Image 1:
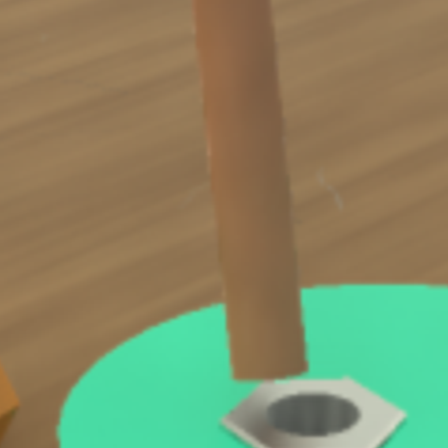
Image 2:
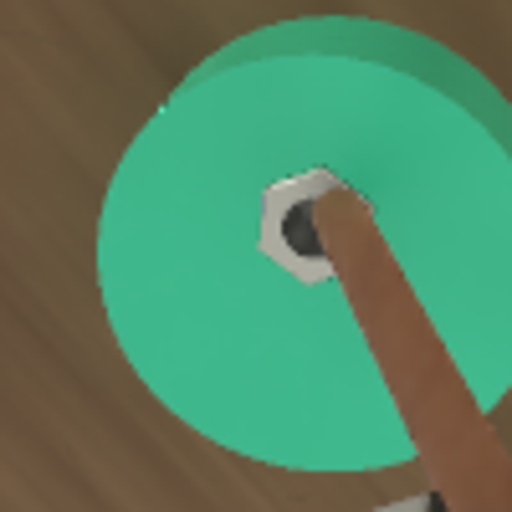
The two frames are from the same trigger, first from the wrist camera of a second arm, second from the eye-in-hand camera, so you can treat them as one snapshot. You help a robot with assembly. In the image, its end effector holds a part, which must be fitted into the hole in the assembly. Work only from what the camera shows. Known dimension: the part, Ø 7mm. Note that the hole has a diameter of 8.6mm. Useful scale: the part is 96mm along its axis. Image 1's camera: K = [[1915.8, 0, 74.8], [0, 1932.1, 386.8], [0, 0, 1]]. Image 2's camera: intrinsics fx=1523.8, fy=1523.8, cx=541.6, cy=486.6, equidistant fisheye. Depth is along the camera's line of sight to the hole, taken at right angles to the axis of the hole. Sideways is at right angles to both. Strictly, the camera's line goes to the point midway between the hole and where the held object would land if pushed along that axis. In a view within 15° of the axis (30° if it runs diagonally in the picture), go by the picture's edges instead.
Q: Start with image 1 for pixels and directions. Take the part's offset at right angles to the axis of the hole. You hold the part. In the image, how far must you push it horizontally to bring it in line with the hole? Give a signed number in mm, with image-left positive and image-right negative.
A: -3.8 mm

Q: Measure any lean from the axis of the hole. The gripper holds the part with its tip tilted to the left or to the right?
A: The tip is tilted to the right.

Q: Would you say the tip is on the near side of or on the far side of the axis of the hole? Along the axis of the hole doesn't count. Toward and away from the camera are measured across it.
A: Far side

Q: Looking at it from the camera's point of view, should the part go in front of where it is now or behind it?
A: front

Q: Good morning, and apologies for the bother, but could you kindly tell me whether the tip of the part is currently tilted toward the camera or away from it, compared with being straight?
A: Toward

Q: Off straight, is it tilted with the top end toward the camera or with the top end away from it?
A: Top away
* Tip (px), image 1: [270, 374]
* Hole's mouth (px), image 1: [312, 414]
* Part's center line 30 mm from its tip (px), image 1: [235, 40]
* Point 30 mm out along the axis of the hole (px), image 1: [313, 91]
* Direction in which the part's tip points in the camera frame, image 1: [0.12, 0.98, 0.16]
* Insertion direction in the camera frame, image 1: [0.05, 0.90, 0.44]
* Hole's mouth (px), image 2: [314, 229]
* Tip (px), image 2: [338, 214]
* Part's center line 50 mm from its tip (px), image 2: [422, 377]
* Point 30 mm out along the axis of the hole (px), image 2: [275, 327]
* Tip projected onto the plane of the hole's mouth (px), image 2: [341, 206]
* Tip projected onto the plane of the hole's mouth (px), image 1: [270, 399]

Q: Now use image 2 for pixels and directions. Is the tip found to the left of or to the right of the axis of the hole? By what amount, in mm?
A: Right, 2.2 mm

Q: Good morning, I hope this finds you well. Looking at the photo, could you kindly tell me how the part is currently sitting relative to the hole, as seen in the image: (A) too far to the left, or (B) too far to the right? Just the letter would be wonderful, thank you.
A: B
